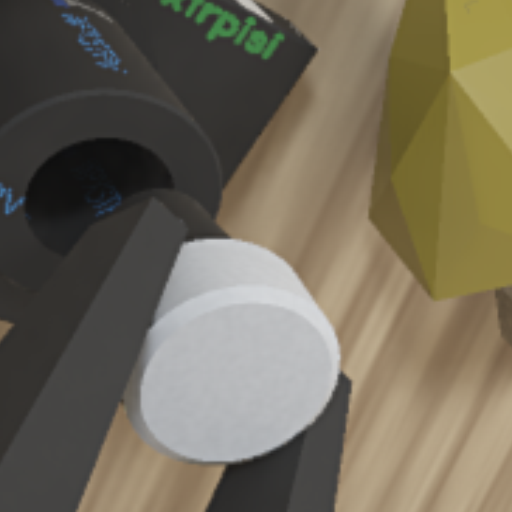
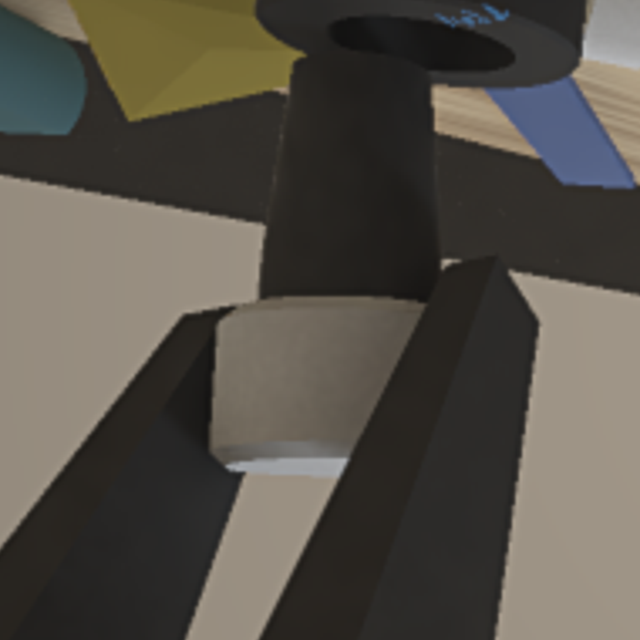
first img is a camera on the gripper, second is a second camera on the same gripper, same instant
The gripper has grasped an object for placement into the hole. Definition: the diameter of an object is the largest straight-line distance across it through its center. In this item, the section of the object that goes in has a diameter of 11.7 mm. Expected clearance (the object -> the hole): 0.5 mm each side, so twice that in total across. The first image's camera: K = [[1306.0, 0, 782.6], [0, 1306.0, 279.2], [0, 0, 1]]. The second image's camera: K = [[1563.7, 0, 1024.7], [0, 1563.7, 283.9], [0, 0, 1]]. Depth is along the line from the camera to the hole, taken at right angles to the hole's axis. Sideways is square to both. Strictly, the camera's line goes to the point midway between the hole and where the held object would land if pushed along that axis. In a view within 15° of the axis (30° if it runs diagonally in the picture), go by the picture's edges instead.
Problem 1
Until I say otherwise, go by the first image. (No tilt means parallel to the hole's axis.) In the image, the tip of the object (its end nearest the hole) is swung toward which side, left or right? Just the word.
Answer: right

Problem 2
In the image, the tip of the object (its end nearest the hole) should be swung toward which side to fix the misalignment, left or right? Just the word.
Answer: left

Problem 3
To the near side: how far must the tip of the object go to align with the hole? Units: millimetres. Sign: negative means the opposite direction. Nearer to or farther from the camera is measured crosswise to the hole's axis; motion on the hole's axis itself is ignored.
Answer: 5

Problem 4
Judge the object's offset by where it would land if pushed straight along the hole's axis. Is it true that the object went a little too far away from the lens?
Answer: Yes

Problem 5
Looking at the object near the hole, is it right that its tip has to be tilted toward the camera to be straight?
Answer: Yes

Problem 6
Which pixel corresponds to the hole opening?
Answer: [102, 200]

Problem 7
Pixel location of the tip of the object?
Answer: [157, 234]

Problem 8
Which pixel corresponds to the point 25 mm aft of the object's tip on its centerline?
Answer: [228, 363]

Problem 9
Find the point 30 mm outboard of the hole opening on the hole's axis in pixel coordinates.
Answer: [209, 373]

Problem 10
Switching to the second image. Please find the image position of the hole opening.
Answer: [422, 45]

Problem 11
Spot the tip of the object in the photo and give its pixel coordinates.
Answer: [363, 72]

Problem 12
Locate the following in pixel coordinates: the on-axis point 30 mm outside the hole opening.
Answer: [373, 471]

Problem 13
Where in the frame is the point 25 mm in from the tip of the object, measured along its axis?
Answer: [345, 419]

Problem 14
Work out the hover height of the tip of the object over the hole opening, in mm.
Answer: 2 mm

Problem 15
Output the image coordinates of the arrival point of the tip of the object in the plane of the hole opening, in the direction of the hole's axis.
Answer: [365, 51]

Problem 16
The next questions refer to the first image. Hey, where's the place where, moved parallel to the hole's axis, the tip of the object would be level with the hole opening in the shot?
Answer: [152, 226]

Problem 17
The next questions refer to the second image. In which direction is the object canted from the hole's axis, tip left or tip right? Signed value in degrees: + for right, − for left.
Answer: -4

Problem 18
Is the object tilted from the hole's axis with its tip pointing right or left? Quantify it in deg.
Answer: left, 4 degrees
